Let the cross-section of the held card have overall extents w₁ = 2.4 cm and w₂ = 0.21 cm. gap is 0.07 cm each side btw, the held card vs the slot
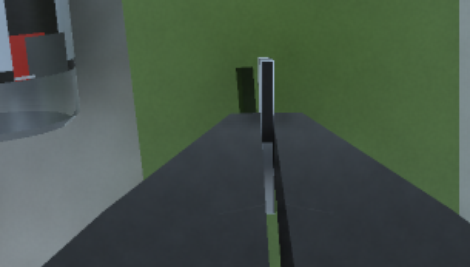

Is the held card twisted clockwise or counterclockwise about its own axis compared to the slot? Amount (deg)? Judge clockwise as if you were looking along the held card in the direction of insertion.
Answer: Clockwise, 4°

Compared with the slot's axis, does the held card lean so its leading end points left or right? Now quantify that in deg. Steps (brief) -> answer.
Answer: Leading end at x=263, y=116
30 mm back along its center line: x=267, y=136
If it were straight, that would be at x=257, y=156
The difference has a component of 10.0 px right
At about 6.29 px/mm, that's 10.0 / 6.29 = 1.6 mm
Its back end leans asin(1.6 / 30) = 3° that way, so its leading end points left
=> Left, 3°

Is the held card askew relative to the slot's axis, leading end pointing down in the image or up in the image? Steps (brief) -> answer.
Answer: Leading end at x=263, y=116
30 mm back along its center line: x=267, y=136
If it were straight, that would be at x=257, y=156
The difference has a component of 19.6 px up in the image
At about 6.09 px/mm, that's 19.6 / 6.09 = 3.2 mm
Its back end leans asin(3.2 / 30) = 6° that way, so its leading end points down in the image
=> Down

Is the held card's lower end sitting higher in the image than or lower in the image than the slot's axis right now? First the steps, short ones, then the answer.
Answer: Leading end at x=263, y=116, slot at x=249, y=126
Gap along the axis ≈ 5.2 mm
Pushed straight in, it lands at x=264, y=111
Its miss has a component of 15.5 px up in the image
Scale that way ≈ 4.6 px/mm
Offset = 15.5 / 4.6 = 3.4 mm
=> Higher

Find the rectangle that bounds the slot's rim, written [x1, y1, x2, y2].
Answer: [235, 66, 261, 184]

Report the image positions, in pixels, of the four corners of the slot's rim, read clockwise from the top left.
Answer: x=235, y=67, x=252, y=66, x=261, y=183, x=245, y=184

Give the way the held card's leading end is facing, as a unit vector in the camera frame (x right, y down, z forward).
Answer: [0.02, -0.13, 0.99]

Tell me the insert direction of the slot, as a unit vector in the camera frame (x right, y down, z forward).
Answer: [0.07, -0.24, 0.97]
